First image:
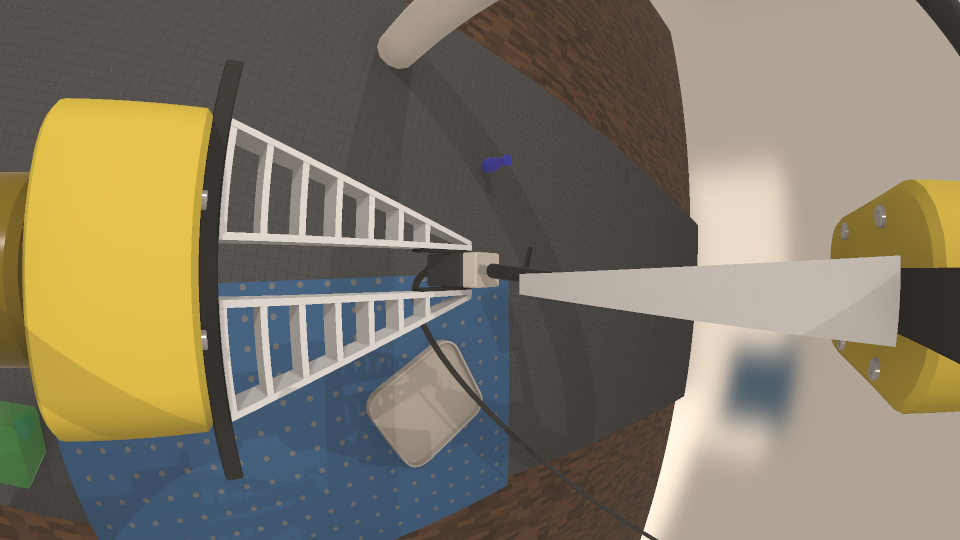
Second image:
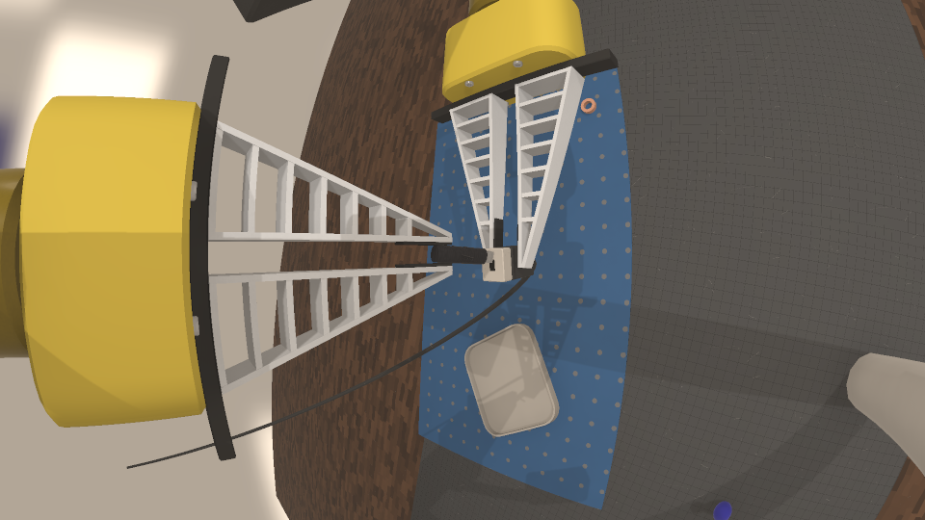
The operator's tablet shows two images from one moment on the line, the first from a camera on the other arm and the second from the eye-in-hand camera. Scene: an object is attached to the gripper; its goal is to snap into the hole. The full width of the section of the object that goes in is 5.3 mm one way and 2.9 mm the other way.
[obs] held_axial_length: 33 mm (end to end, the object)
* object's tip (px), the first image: x=483, y=269
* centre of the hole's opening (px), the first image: x=488, y=270
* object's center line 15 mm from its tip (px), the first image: x=513, y=273
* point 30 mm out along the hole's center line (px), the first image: x=557, y=270
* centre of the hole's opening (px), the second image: x=492, y=265
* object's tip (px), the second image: x=491, y=256
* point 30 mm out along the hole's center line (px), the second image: x=446, y=273
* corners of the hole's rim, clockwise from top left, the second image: x=489, y=259, x=494, y=259, x=495, y=271, x=489, y=271
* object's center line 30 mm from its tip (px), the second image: x=440, y=253
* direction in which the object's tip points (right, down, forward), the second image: [0.77, 0.04, 0.64]
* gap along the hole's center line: 0.001 m
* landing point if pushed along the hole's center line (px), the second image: x=491, y=256
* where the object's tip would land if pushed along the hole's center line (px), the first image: x=482, y=269
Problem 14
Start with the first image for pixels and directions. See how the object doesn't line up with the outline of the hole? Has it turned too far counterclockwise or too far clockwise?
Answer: clockwise
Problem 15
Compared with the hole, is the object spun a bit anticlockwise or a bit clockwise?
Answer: clockwise
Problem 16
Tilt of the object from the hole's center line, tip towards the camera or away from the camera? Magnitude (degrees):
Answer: away, 8°
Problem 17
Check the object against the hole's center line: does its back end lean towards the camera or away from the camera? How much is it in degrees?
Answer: towards, 8°
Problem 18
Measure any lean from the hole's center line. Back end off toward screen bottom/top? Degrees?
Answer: Toward screen bottom, 6°
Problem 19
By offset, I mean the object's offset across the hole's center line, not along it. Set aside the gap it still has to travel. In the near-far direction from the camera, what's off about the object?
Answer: It's too near the camera.
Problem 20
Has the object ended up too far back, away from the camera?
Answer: No
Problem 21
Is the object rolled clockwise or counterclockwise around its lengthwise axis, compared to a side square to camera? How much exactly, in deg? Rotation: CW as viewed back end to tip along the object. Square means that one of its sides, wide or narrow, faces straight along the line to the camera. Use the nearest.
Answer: Hard to tell from this view: somewhere between 28° clockwise and 3° counterclockwise. I'd look again from closer, or from another side.
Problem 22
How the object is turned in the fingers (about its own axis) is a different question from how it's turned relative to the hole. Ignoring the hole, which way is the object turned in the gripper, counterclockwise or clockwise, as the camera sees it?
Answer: It's turned clockwise in the gripper.
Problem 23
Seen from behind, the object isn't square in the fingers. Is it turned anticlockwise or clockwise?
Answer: clockwise
